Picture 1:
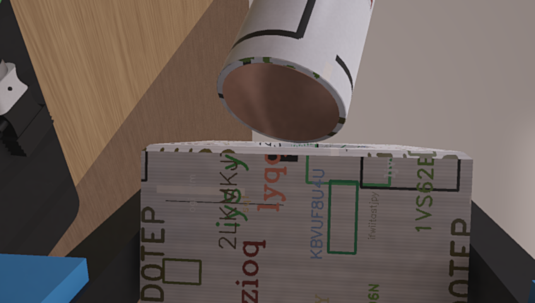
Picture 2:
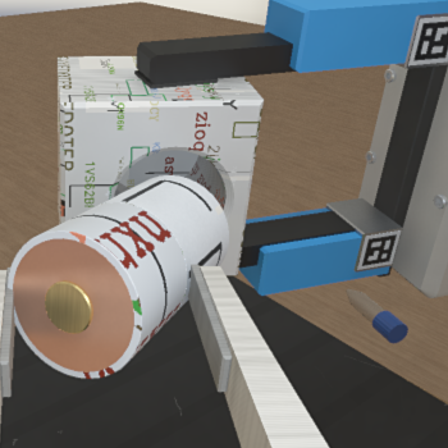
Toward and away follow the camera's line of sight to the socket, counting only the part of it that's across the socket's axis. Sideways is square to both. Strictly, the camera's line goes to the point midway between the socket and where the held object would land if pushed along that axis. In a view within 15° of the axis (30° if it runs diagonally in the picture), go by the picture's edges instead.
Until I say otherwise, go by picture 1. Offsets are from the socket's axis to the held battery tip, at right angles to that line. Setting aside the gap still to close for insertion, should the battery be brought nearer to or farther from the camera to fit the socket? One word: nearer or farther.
nearer
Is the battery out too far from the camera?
Yes
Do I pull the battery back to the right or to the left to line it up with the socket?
right
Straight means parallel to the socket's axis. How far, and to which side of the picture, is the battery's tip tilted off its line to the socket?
14.1° to the left
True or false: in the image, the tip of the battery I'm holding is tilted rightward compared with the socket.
False
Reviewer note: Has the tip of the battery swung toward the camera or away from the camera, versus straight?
The tip has swung 32.3° toward the camera.
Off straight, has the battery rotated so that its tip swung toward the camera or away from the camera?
Toward the camera
